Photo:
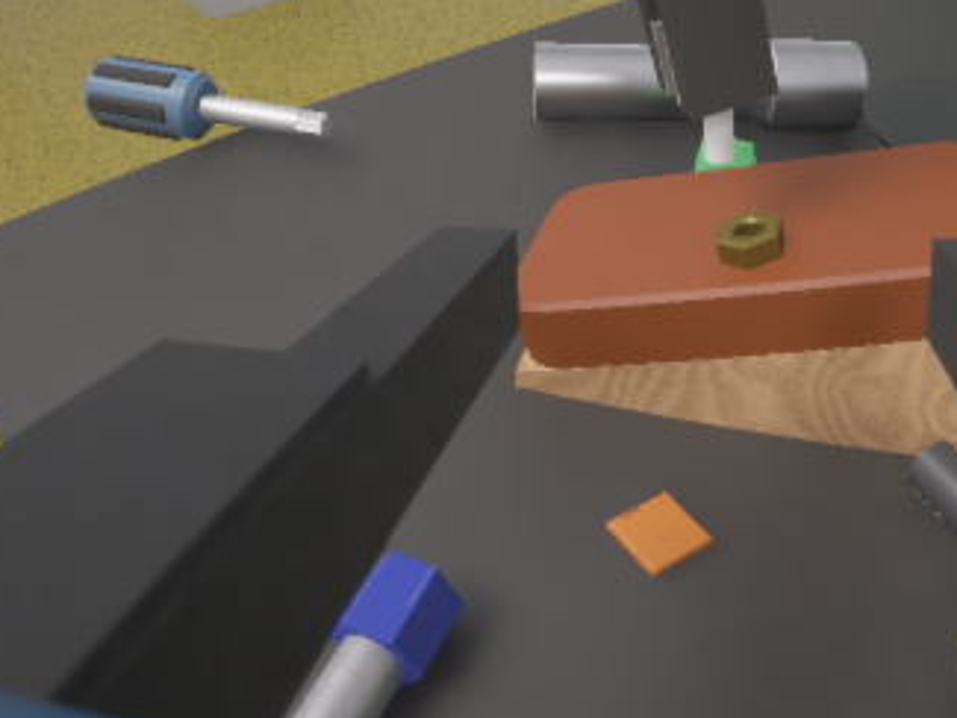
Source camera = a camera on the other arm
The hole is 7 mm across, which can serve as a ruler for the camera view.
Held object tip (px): [720, 159]
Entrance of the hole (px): [748, 227]
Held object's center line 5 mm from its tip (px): [719, 137]
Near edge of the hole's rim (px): [749, 235]
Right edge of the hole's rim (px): [763, 224]
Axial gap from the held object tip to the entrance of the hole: 14.1 mm
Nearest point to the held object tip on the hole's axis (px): [735, 173]
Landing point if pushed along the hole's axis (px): [732, 212]

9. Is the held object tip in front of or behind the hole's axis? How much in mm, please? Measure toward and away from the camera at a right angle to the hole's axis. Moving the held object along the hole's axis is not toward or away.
Behind, 8.5 mm

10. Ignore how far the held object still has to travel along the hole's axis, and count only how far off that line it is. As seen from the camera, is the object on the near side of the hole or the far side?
far

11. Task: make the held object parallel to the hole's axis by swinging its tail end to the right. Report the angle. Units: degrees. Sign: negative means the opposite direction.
-9

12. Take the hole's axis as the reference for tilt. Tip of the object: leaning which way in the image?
Left

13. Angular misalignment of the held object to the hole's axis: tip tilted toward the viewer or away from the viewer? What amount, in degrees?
Toward, 7 degrees

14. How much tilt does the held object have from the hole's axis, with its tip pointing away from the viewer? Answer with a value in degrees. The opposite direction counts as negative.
-7
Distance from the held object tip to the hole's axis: 8.9 mm
